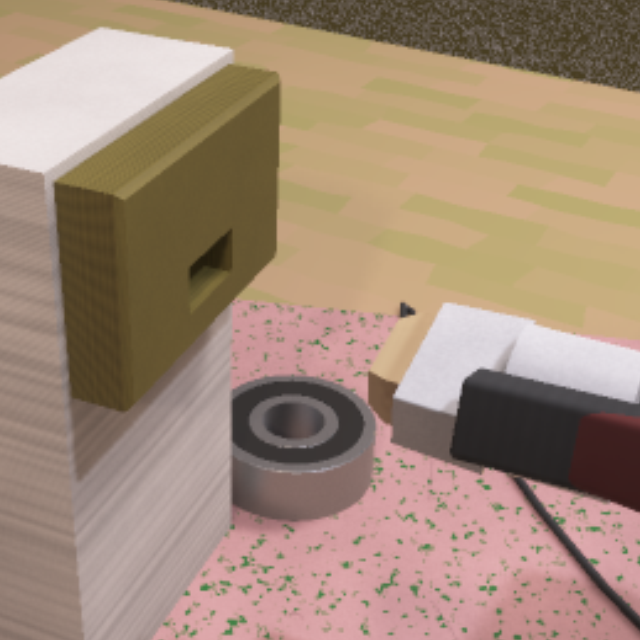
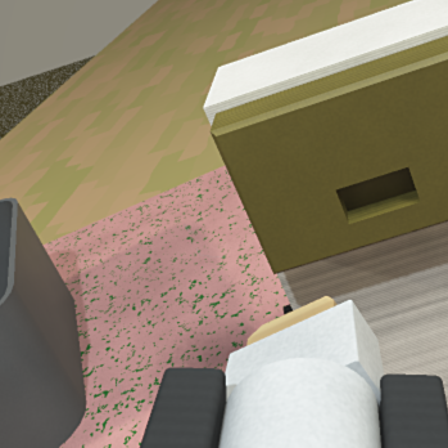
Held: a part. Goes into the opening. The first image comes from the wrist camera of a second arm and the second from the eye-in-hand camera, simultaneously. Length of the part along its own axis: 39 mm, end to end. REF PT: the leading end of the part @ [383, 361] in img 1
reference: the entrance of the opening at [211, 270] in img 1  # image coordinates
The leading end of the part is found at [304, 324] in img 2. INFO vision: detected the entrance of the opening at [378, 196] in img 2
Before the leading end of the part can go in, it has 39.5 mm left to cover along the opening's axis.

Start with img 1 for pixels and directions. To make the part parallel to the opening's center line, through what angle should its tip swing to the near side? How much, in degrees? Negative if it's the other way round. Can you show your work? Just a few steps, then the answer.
If it were straight, the part would be seen about 77° from end-on
It's seen about 76° from end-on
Its tail end leans 77 - 76 = 1° to the near side, so its tip points to the far side
So: 1

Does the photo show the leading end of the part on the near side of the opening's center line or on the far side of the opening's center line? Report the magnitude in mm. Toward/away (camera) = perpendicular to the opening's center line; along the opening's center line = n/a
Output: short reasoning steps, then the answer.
Img 1: tip at [383, 361], opening at [211, 270]
Img 2: tip at [304, 324], opening at [378, 196]
Let g be the gap along the axis, d the offset away from img 1's camera, and s the offset downward in img 1
s ≈ 8.3 mm
In img 1 it looks 30.3 mm out along the axis: 0.92 g + 0.39 d - 0.01 s = 30.3
In img 2 it looks -17.5 mm across the axis (right is positive): 0.91 d - 0.41 s = -17.5
Solving: g = 39.6 mm, d = -15.5 mm
So: near side, 15.5 mm

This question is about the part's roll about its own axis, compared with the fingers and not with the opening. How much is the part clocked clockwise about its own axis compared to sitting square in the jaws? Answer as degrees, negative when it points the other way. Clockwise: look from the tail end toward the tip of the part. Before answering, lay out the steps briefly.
Across its tip, its midline runs from [383, 377] to [384, 344]
Square in the fingers, that would run from [379, 382] to [388, 339]
So it's rolled about 30° counterclockwise
So: -30

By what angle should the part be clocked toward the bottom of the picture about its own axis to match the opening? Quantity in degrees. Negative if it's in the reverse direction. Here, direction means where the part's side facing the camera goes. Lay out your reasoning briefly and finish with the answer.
Across its tip, its midline runs from [383, 377] to [384, 344]
Matched to the opening, that would run from [381, 379] to [385, 341]
So it's rolled about 10° toward the bottom of the picture
So: -10
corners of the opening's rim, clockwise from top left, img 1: [189, 267], [231, 227], [231, 272], [189, 314]
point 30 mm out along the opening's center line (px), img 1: [364, 305]
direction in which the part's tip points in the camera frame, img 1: [-0.91, -0.25, 0.33]
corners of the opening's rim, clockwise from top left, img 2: [335, 190], [408, 166], [420, 201], [348, 224]
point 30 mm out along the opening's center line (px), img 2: [392, 272]
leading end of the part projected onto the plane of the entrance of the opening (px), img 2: [305, 213]
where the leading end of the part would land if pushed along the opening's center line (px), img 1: [166, 306]
